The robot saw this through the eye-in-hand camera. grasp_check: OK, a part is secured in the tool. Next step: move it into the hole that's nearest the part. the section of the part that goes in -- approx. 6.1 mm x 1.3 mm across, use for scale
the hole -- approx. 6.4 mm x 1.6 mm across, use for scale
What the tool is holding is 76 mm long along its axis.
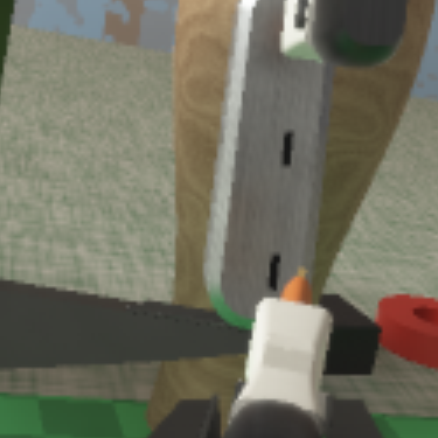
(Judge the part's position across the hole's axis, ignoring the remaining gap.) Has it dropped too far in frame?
No
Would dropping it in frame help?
Yes
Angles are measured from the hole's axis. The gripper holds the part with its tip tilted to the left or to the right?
The tip is tilted to the right.
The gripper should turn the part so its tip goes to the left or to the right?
So the tip goes to the left.
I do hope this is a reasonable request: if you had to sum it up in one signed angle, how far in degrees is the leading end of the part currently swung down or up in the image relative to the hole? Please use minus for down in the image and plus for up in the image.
+10.5°
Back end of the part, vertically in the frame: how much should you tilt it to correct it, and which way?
10.5°, up
